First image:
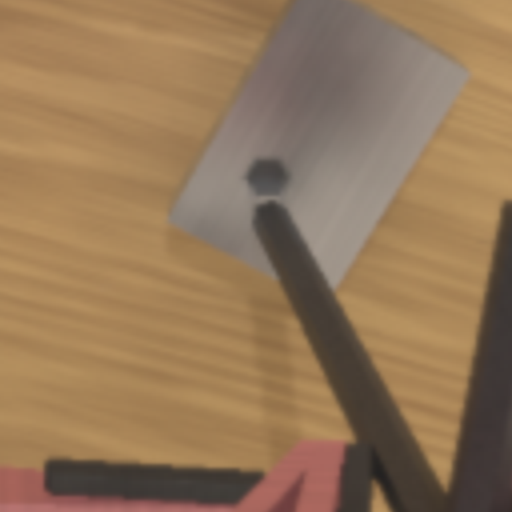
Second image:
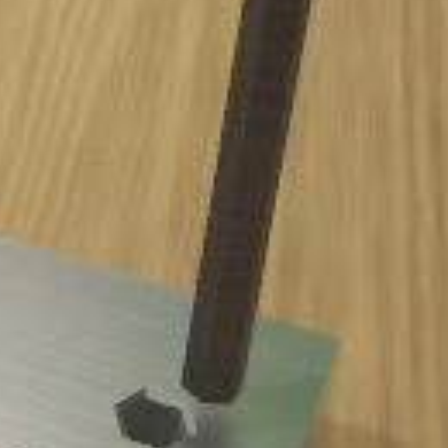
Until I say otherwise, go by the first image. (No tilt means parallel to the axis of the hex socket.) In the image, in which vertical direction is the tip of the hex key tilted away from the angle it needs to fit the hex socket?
Up
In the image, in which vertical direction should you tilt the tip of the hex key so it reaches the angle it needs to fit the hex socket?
Down
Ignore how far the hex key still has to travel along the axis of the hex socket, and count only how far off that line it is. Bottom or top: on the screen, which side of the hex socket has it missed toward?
bottom
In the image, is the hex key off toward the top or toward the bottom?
Bottom
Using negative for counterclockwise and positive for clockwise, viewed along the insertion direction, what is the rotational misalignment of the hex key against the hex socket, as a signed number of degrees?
-23°
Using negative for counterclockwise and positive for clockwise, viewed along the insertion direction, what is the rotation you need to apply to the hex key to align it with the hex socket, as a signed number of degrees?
+23°
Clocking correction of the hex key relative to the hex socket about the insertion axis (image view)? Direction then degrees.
CW 23 deg
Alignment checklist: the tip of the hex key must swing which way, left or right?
right
